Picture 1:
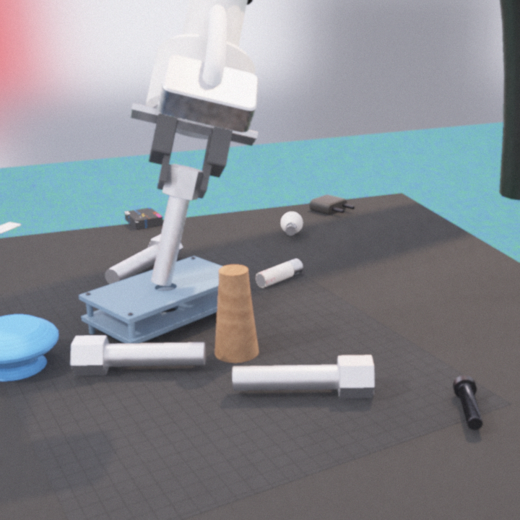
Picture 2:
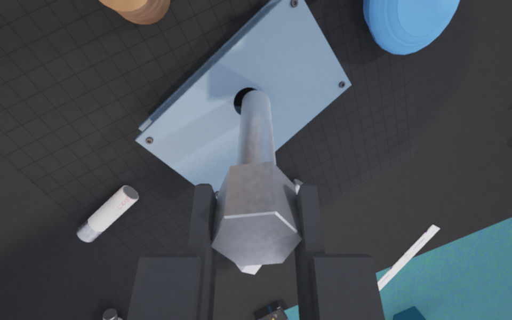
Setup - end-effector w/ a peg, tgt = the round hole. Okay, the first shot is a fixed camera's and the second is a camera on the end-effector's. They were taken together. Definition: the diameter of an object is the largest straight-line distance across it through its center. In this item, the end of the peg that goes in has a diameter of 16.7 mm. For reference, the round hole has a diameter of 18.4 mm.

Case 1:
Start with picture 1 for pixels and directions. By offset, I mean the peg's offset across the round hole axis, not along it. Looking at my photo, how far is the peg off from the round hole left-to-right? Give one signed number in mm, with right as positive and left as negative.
-4 mm
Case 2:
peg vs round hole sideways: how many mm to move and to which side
4 mm, right
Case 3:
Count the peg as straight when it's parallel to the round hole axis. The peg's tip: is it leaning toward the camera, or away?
toward
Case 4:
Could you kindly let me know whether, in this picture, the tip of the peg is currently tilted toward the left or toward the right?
The tip is tilted toward the left.
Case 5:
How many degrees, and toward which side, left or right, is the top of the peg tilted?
16 degrees, right
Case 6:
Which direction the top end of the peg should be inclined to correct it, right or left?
It should be inclined to the left.
